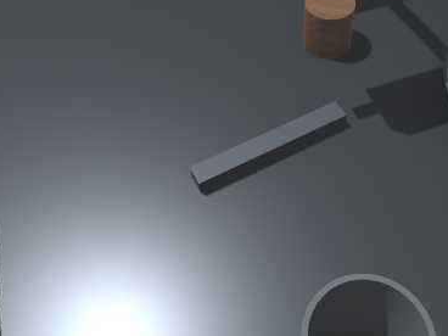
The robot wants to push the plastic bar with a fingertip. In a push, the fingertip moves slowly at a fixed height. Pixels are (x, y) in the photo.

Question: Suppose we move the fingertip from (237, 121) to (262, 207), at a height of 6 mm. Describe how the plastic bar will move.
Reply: It slides, and turns counterclockwise by about 45° (seen from above).
